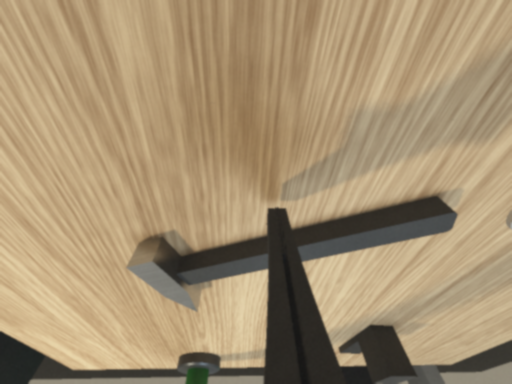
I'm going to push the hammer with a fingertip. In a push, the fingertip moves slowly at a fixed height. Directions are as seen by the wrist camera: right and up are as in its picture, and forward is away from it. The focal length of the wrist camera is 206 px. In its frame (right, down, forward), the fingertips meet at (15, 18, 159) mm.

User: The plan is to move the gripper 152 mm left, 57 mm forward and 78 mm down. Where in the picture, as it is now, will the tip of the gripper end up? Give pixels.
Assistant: (125, 283)

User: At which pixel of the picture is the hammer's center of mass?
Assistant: (186, 270)

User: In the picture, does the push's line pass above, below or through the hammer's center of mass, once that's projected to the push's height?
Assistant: Above it

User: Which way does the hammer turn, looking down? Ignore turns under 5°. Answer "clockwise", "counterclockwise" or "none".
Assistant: counterclockwise
